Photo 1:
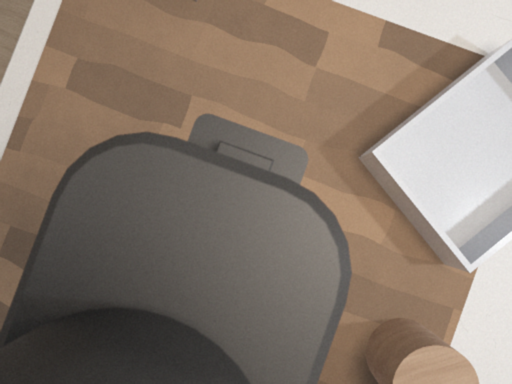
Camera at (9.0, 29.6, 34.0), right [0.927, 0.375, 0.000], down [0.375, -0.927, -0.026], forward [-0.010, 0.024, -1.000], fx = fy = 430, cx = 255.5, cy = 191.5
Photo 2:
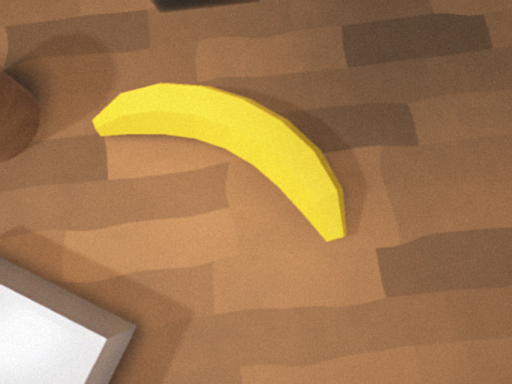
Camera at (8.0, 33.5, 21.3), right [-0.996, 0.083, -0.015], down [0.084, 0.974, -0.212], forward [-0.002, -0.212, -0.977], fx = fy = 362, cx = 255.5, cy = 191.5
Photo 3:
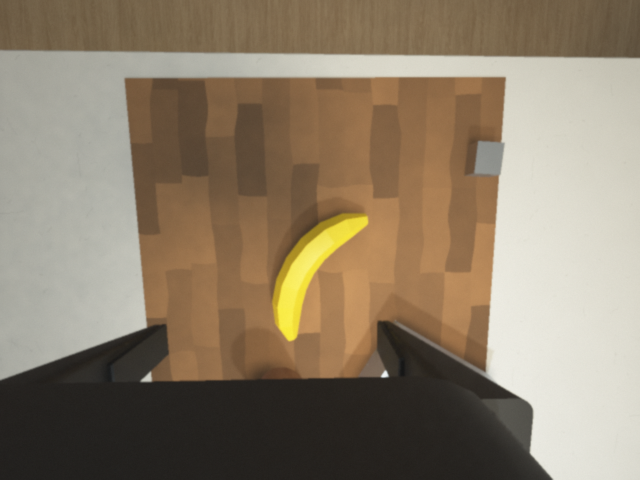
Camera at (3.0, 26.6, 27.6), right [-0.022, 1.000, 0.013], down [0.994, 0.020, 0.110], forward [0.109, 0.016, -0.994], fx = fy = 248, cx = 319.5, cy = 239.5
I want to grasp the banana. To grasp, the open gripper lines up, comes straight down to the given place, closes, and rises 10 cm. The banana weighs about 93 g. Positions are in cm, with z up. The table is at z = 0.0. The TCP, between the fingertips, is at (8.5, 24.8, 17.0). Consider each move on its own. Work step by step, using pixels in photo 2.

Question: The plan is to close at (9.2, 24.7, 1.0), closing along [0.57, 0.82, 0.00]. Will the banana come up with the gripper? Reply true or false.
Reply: Open fingertips: (187, 187) and (267, 61)
Their height above the table: 1.0 cm
Way in: clear.
The fingers overlap it by 2.0 cm from their tips.
Width at the pads: 3.5 cm
Once gripped, the pads press on it about 5° from head-on.
Weight: about 93 g
Center of mass: (231, 136), 1.0 cm horizontally from the middle of where it's gripped
The pads can hold that.
Answer: true

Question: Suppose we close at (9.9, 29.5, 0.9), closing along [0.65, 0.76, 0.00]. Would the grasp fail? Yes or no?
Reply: Open fingertips: (171, 268) and (269, 139)
Their height above the table: 0.9 cm
Way in: a finger hits the banana at (261, 117).
Answer: Yes

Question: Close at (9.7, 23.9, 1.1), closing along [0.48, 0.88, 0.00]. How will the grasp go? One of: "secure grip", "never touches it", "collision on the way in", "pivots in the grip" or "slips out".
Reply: Open fingertips: (185, 179) and (251, 47)
Their height above the table: 1.1 cm
Way in: clear.
The fingers overlap it by 1.8 cm from their tips.
Width at the pads: 3.3 cm
Once gripped, the pads press on it head-on.
Weight: about 93 g
Center of mass: (231, 136), 1.6 cm horizontally from the middle of where it's gripped
The pads can hold that.
Answer: secure grip
